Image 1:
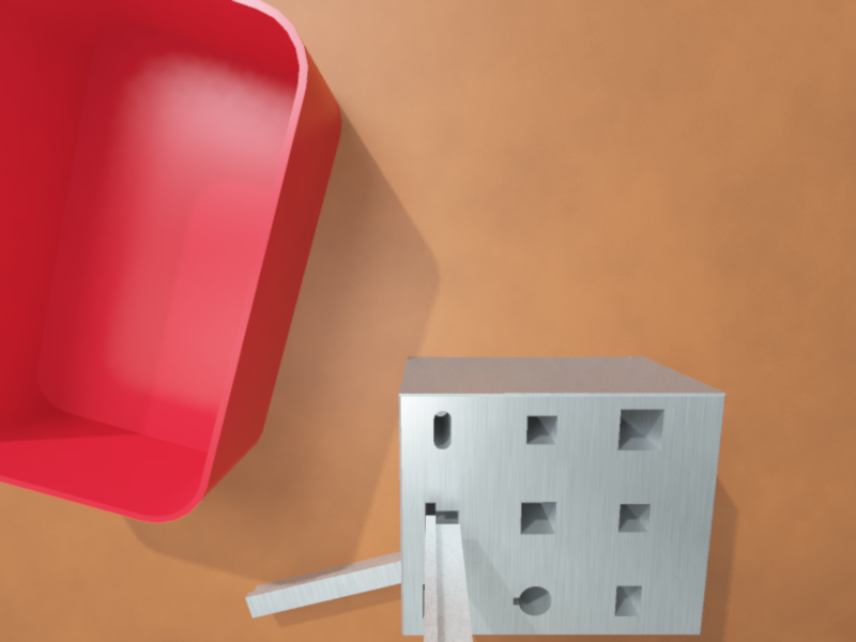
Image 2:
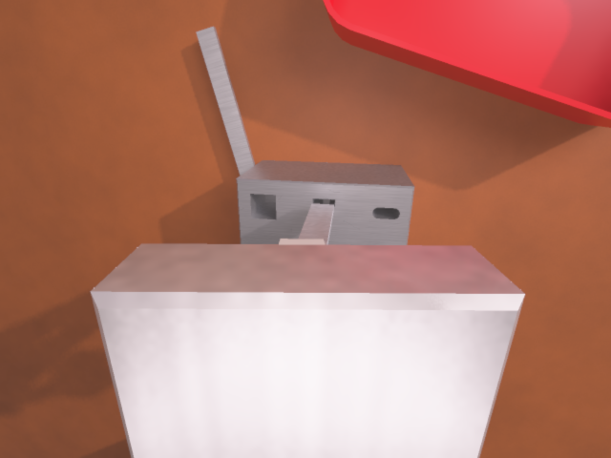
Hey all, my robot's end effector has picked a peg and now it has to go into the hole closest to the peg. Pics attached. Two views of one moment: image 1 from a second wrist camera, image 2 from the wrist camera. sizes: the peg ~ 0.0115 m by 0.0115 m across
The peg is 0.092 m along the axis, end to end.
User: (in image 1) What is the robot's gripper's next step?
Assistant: It's lined up and straight, so slide it straight in.
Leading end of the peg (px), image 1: (442, 531)
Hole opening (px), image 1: (442, 518)
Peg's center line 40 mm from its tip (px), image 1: (447, 633)
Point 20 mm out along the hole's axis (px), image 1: (444, 557)
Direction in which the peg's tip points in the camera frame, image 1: [0.00, -0.14, 0.99]
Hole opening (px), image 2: (323, 210)
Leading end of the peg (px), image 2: (322, 214)
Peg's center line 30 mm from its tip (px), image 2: (316, 236)
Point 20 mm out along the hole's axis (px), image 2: (319, 223)
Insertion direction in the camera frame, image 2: [0.14, -0.35, 0.93]
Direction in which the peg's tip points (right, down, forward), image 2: [0.14, -0.35, 0.93]
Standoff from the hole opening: 0.7 cm
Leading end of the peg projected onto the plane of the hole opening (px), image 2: (323, 210)
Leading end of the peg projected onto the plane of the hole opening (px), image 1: (442, 518)
